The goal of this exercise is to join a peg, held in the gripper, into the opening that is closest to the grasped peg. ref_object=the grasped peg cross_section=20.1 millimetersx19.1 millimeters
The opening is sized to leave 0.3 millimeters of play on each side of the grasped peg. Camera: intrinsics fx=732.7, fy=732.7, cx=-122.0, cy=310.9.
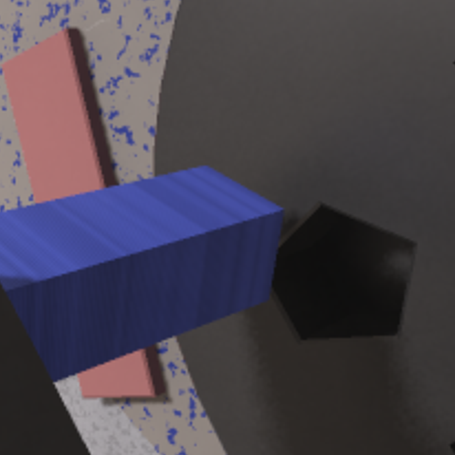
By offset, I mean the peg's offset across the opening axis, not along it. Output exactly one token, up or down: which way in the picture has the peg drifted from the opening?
up

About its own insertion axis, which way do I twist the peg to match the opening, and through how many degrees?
Counterclockwise, through 4 degrees.

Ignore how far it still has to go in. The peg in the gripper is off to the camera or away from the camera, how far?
Away from the camera, 4.3 mm.

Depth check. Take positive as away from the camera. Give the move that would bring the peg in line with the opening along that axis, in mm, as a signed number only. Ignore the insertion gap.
-4.3

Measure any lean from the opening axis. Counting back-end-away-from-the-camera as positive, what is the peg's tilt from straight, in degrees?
6 degrees

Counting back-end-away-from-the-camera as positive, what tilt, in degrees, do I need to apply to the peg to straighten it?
-6 degrees

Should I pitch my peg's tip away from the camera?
Yes.
